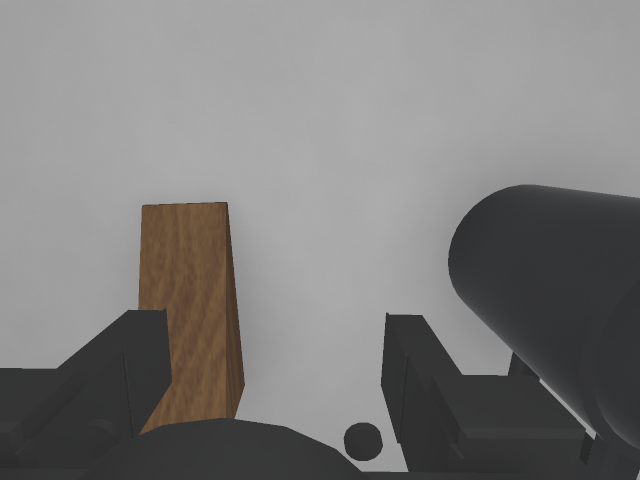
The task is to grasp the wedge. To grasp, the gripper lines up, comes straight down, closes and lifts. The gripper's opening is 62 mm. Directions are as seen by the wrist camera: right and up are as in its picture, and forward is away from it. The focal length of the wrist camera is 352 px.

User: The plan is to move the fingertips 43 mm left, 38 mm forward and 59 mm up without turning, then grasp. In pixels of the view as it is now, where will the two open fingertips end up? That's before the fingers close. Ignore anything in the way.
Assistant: (102, 167) and (258, 171)

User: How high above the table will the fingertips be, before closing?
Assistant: 22 mm

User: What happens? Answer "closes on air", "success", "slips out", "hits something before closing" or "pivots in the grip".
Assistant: closes on air

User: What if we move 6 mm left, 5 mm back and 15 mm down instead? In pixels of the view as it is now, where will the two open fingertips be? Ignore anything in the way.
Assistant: (139, 405) and (365, 408)

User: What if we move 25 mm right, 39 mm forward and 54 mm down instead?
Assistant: (274, 451) and (427, 452)
